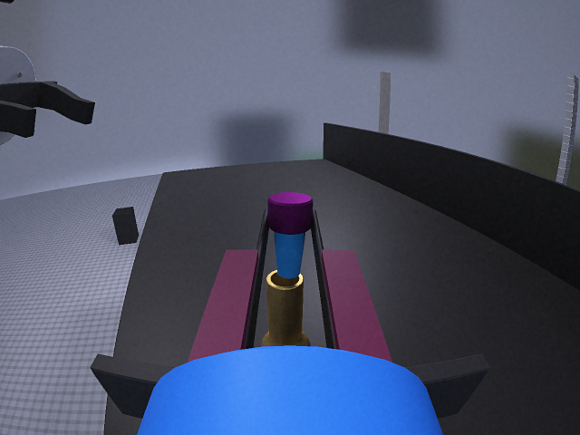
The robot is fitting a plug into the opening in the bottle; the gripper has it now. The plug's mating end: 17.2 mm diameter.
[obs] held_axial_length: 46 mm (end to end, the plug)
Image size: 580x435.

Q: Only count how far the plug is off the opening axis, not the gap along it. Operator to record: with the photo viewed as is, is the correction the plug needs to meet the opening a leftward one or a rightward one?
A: Leftward

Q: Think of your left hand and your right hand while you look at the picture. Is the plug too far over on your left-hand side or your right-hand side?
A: It's too far over on the right-hand side.

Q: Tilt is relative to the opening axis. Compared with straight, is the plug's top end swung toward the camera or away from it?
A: The top end is swung away from the camera.

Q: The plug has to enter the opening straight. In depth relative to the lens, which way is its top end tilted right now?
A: Away from the lens

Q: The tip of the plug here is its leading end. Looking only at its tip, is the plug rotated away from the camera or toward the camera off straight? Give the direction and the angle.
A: Toward the camera, 2.3°
